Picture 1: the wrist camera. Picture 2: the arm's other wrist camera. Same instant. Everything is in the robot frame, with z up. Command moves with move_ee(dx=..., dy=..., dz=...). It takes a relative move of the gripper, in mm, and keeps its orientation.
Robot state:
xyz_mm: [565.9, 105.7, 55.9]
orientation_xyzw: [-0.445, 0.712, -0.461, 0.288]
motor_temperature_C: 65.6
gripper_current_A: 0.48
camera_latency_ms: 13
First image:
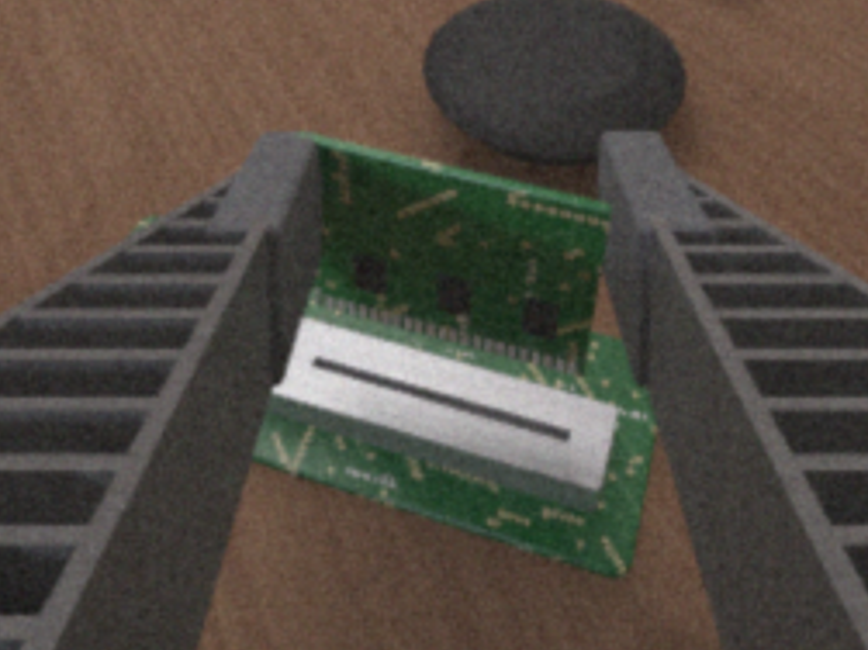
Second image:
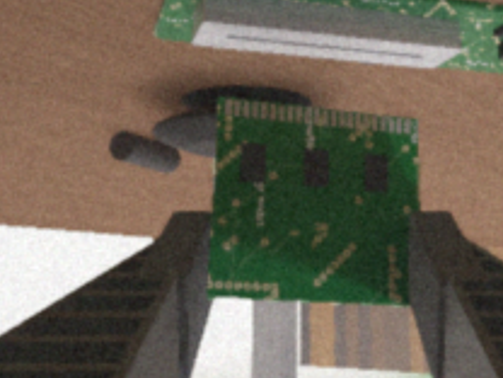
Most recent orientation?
[-0.445, 0.712, -0.461, 0.288]

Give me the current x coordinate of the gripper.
565.9
